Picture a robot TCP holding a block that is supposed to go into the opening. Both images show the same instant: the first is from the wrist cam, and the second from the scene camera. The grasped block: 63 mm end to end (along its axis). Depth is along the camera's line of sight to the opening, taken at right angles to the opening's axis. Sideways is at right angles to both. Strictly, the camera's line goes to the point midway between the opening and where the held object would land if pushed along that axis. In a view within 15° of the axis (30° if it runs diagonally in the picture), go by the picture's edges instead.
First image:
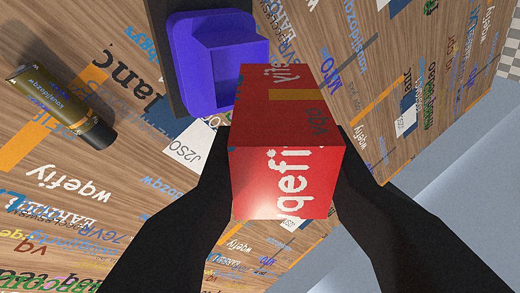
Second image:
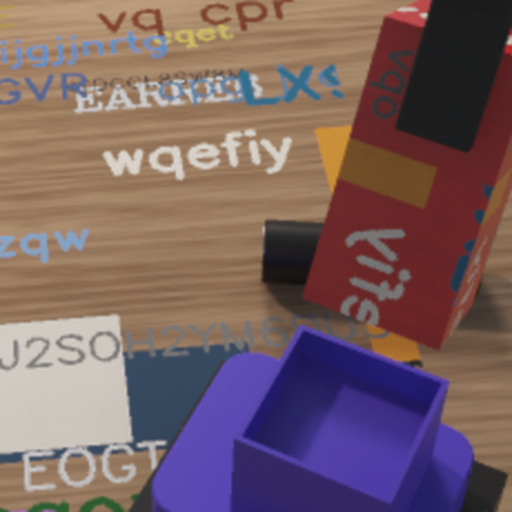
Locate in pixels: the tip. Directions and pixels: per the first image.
[273, 94]

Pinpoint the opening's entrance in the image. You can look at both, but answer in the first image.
[241, 76]

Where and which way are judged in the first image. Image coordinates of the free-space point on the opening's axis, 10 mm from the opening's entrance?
[248, 82]

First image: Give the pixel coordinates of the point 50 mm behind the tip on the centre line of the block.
[280, 159]

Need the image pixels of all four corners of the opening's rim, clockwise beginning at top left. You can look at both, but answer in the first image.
[210, 50], [267, 42], [266, 96], [217, 108]

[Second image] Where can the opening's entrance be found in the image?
[343, 409]

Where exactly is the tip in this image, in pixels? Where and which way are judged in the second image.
[388, 302]

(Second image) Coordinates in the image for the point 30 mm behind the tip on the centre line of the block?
[428, 176]

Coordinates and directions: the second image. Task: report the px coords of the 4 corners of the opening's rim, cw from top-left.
[303, 330], [442, 383], [387, 497], [241, 436]

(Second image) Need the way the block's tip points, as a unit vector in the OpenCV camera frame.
[-0.21, 0.90, 0.38]

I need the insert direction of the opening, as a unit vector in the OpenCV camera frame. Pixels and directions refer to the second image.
[0.03, 0.68, 0.73]

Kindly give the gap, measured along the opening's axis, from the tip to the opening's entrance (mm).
41 mm

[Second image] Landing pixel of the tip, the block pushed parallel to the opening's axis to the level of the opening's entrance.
[370, 414]

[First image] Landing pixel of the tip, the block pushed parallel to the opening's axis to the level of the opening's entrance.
[238, 67]

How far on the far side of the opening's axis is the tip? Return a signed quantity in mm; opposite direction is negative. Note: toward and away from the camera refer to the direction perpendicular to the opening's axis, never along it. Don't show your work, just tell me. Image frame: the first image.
-6

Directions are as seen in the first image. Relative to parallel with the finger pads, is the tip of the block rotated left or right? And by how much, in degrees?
0 degrees

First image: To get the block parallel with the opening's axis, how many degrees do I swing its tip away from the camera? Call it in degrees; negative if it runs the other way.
-21

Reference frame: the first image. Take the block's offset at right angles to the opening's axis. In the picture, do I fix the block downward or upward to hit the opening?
Fix it downward in the picture.

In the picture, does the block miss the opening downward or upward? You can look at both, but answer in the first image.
It misses upward in the picture.

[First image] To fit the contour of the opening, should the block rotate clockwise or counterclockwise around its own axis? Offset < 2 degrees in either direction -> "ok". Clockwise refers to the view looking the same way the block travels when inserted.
ok

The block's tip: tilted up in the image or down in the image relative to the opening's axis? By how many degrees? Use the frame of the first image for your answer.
Up, 18 degrees

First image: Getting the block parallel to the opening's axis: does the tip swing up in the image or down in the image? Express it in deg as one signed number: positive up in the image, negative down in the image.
-18

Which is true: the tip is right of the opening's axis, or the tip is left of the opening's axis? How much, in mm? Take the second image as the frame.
Right, 6 mm

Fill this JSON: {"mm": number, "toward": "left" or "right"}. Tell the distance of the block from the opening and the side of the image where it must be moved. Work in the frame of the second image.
{"mm": 6, "toward": "left"}
